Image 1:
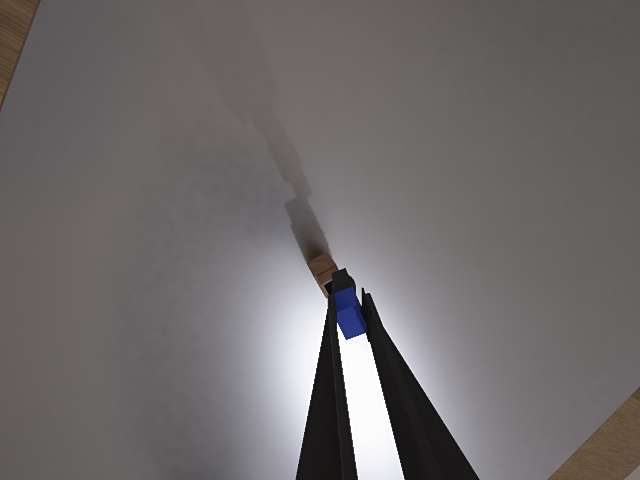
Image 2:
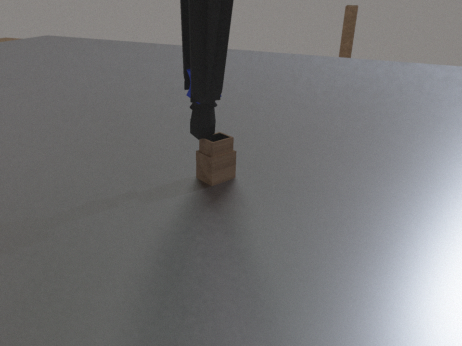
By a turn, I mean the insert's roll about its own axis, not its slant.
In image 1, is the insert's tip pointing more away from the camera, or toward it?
away
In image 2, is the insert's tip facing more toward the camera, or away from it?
away
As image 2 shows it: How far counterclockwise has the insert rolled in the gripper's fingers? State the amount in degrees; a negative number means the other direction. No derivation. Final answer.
21.6
